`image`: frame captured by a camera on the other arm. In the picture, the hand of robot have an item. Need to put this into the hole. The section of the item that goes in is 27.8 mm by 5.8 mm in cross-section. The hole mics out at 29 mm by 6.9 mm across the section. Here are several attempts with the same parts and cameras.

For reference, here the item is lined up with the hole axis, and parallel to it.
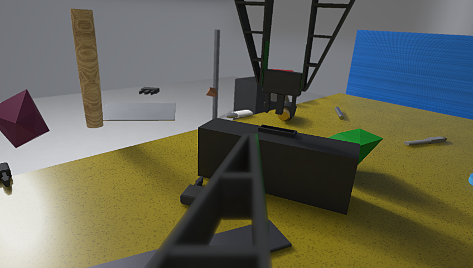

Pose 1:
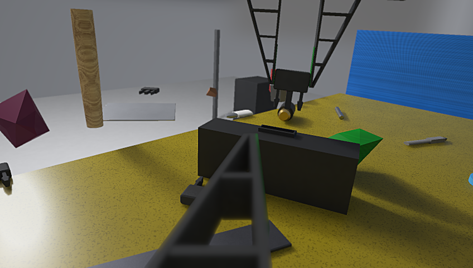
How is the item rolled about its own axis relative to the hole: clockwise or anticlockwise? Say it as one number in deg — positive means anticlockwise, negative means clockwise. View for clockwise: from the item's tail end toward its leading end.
14.2
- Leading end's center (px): (287, 108)
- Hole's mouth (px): (277, 128)

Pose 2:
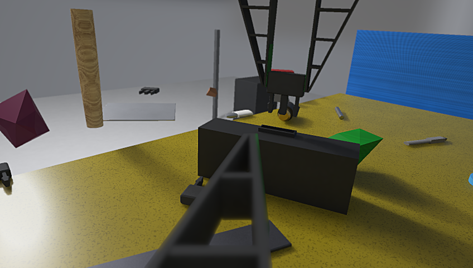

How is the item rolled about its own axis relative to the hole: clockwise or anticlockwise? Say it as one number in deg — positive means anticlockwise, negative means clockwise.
1.6
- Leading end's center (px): (282, 114)
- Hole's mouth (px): (277, 128)

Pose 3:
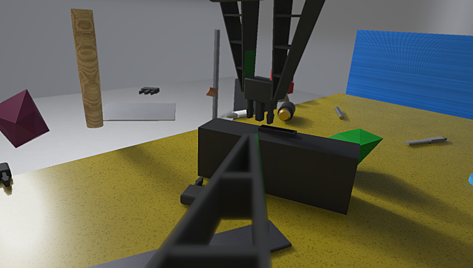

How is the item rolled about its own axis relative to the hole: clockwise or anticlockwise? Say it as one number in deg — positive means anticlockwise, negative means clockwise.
-19.1
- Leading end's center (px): (259, 120)
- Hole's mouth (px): (277, 128)

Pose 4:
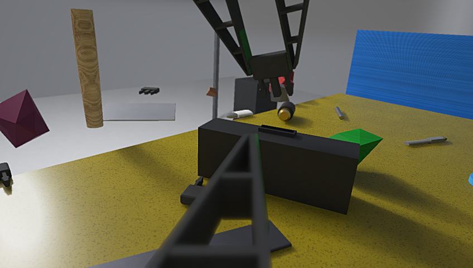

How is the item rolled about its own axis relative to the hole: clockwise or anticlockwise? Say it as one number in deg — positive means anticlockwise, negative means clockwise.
0.0
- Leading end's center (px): (278, 95)
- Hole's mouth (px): (277, 128)

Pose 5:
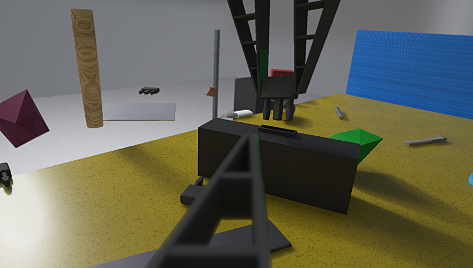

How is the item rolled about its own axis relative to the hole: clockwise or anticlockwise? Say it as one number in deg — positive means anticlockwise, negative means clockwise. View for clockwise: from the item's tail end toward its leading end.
-19.2
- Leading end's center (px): (277, 120)
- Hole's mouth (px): (277, 128)

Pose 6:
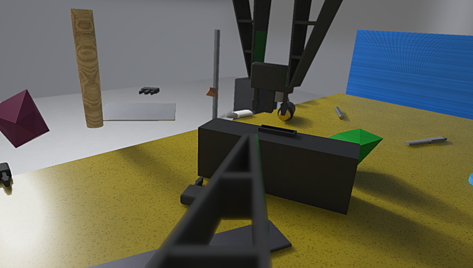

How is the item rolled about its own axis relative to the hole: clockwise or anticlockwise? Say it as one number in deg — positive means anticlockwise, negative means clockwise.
3.2
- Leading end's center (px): (268, 112)
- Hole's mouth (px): (277, 128)

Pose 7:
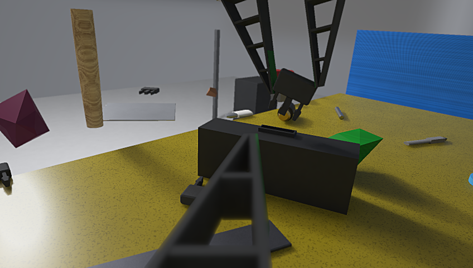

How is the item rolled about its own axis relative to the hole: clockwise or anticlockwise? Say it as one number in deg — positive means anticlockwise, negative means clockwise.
5.3
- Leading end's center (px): (282, 113)
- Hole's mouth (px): (277, 128)
